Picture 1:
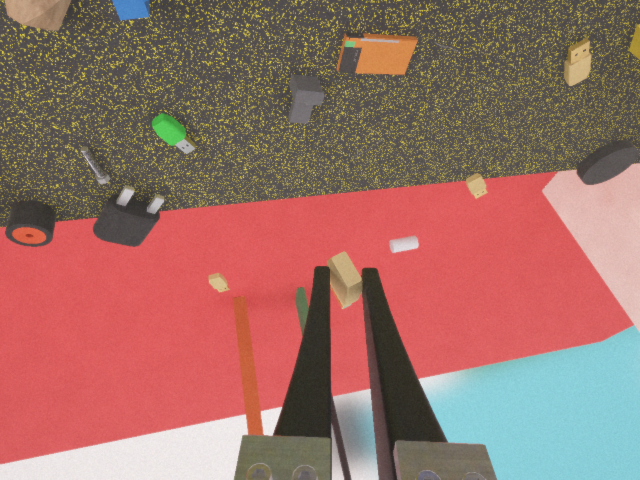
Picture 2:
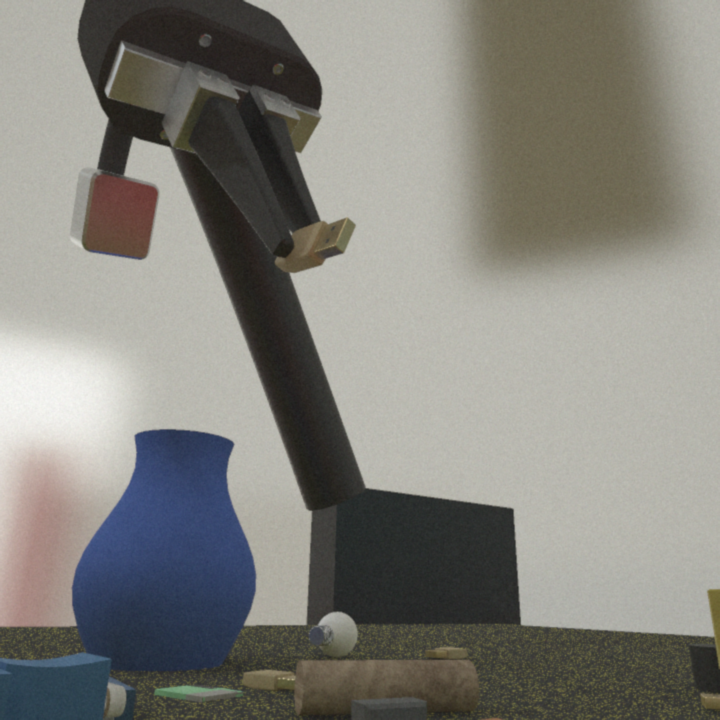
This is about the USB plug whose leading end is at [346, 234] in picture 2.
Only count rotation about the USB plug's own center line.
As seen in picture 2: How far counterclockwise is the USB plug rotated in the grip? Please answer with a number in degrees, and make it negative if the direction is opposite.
-30

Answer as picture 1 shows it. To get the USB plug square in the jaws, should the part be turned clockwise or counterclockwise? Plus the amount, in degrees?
30° clockwise

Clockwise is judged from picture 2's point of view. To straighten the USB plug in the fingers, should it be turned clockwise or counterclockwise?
counterclockwise

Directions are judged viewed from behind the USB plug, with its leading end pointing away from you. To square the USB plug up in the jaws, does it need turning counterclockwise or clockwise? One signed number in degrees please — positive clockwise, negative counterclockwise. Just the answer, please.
+30
